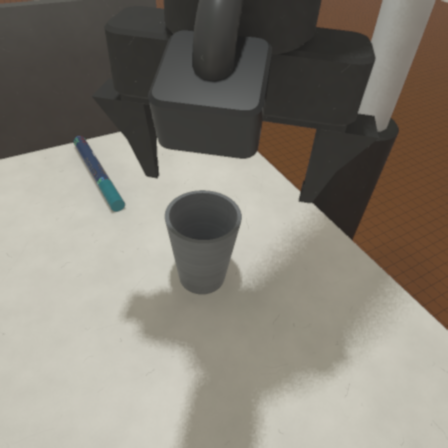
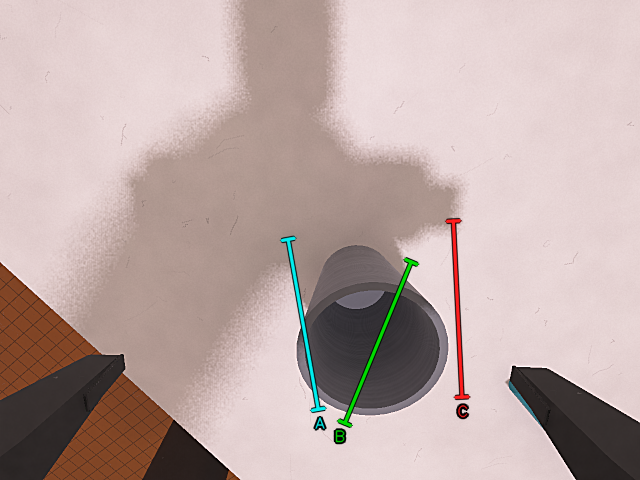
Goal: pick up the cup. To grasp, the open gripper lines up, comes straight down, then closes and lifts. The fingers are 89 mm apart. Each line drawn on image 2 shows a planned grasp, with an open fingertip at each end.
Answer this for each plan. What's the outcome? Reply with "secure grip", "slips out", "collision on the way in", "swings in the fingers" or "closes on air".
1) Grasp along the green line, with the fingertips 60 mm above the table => secure grip
